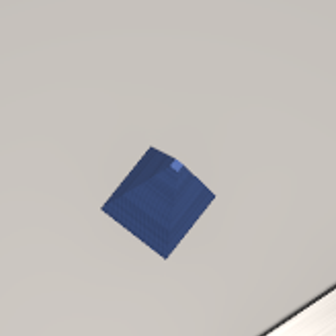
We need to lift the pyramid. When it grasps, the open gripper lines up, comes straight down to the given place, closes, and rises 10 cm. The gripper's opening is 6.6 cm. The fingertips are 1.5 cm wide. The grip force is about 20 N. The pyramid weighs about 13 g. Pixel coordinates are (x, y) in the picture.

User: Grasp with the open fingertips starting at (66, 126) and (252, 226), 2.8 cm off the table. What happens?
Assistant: It's held firmly, and lifts cleanly.
